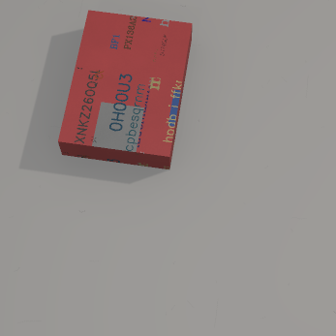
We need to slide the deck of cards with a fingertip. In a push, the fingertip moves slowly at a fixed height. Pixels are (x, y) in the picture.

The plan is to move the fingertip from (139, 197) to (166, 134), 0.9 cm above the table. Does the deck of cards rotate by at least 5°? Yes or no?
Yes
